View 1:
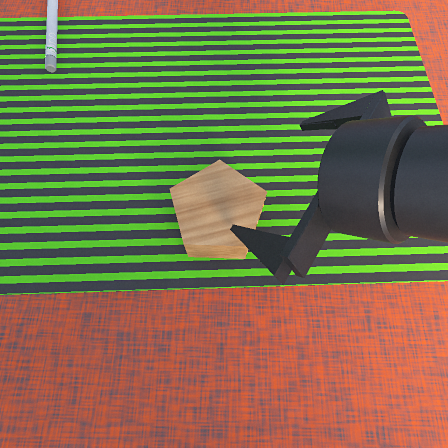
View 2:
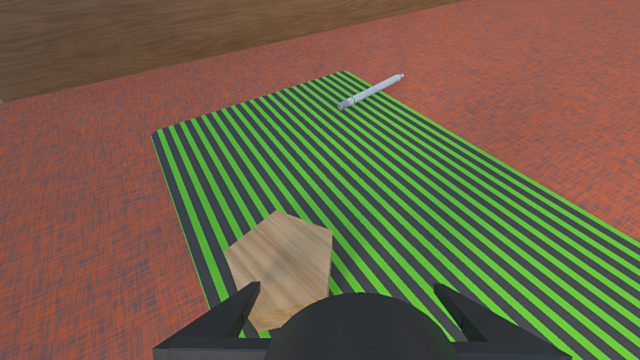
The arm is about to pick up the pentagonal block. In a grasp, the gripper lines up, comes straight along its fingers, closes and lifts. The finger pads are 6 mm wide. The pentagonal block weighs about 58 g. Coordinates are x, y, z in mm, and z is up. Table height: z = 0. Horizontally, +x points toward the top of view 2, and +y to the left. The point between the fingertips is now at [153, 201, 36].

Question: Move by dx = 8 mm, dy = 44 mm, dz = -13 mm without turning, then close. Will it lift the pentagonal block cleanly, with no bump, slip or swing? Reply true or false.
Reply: true

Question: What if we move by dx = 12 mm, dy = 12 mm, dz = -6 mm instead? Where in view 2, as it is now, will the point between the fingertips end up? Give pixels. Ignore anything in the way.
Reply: [323, 270]

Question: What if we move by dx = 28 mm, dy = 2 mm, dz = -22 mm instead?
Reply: [338, 257]

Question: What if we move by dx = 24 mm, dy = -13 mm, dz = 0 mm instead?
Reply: [364, 246]

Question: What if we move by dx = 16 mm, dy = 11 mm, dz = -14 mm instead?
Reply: [325, 270]
